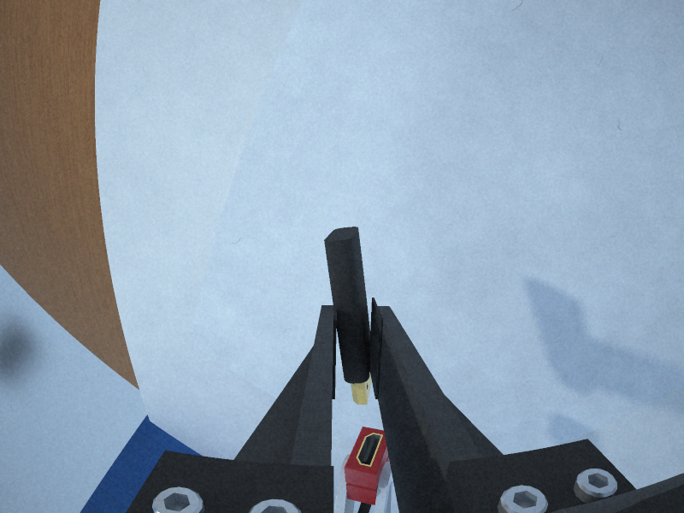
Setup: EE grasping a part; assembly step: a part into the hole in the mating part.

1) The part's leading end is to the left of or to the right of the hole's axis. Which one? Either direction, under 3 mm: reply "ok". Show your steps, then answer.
Tip at (362, 392), hole at (368, 448)
Gap along the axis ≈ 28.5 mm
Pushed straight in, it lands at (364, 448)
Its miss has a component of 4.3 px to the left
Scale that way ≈ 2.79 px/mm
Offset = 4.3 / 2.79 = 1.5 mm
=> ok
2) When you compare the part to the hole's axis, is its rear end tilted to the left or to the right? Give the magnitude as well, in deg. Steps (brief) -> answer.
Tip at (362, 392)
50 mm back along its center line: (342, 234)
If it were straight, that would be at (355, 240)
The difference has a component of 13.3 px to the left
At about 3.88 px/mm, that's 13.3 / 3.88 = 3.4 mm
Its rear end leans asin(3.4 / 50) = 4° that way, so its tip points to the right
=> left, 4°
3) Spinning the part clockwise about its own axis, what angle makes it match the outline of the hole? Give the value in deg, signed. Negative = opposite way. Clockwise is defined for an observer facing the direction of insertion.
+11
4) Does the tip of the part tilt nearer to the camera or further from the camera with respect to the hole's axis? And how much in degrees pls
nearer, 8°
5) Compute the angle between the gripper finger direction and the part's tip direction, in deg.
85°
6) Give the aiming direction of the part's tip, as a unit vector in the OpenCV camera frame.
[0.13, 0.96, 0.24]
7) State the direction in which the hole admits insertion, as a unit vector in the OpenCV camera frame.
[0.06, 0.93, 0.37]
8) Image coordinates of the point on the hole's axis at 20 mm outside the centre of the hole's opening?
(367, 411)
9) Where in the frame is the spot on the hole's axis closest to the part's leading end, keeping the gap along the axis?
(367, 392)
